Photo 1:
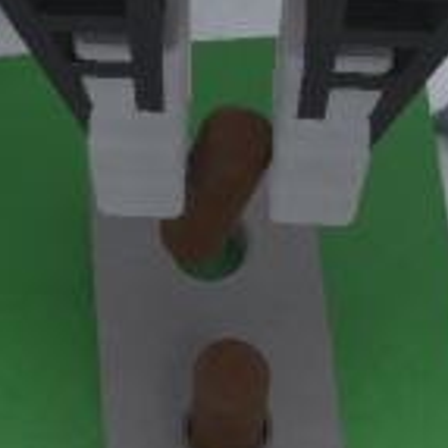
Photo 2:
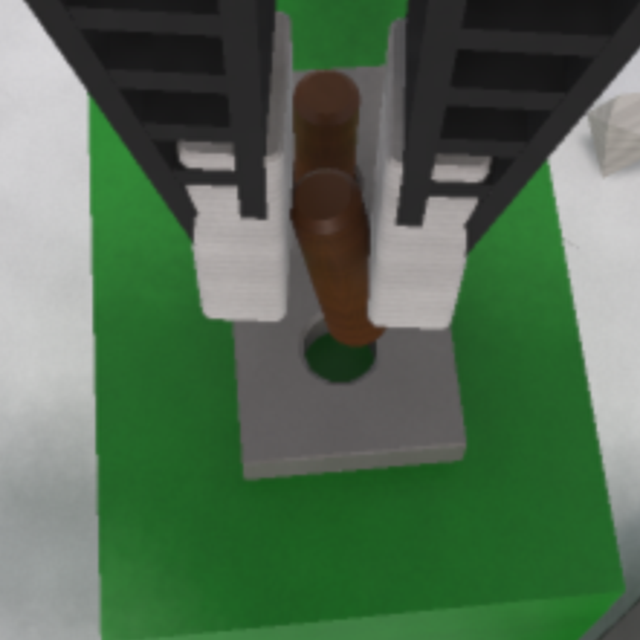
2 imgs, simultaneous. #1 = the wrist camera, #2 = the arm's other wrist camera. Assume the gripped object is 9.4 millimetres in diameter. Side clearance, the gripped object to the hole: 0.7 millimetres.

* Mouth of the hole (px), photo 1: (209, 244)
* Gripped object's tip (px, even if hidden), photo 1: (191, 233)
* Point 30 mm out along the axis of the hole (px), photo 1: (211, 152)
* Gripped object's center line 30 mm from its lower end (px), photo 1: (232, 151)
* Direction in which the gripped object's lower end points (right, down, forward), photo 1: [-0.23, 0.37, 0.90]
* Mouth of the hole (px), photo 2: (340, 346)
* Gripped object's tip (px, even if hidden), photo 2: (359, 320)
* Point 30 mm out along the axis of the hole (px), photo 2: (346, 258)
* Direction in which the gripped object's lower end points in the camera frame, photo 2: [0.10, 0.47, 0.88]
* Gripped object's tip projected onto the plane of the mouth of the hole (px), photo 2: (357, 338)
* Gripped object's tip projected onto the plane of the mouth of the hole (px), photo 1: (191, 252)
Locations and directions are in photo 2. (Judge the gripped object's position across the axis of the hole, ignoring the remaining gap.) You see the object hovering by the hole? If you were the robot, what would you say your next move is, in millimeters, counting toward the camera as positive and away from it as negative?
+1.5 mm
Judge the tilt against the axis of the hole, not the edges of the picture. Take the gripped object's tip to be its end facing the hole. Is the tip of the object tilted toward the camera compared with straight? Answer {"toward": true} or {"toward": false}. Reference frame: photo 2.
{"toward": true}
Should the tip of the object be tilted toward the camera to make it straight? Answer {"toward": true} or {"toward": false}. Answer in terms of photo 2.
{"toward": false}
